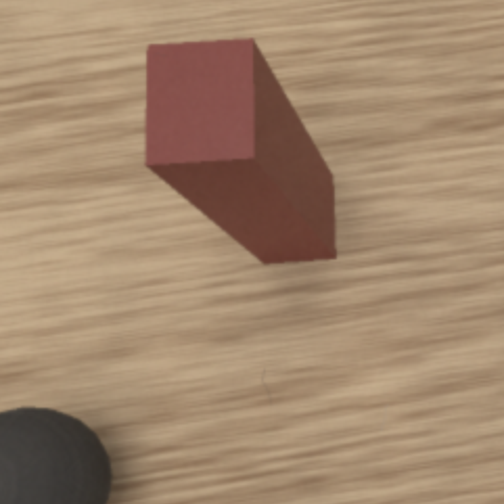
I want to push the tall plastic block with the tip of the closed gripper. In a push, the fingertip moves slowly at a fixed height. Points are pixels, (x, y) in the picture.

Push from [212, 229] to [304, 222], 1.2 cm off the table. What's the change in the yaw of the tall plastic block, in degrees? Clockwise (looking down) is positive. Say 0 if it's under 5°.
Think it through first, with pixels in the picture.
In the picture, it goes mostly right.
The center of mass is at [259, 172]. Projected to the push's height, it's at [292, 211].
The push's line passes below the center of mass.
Pushing right, below the center of mass, turns it counterclockwise.
Answer: -55
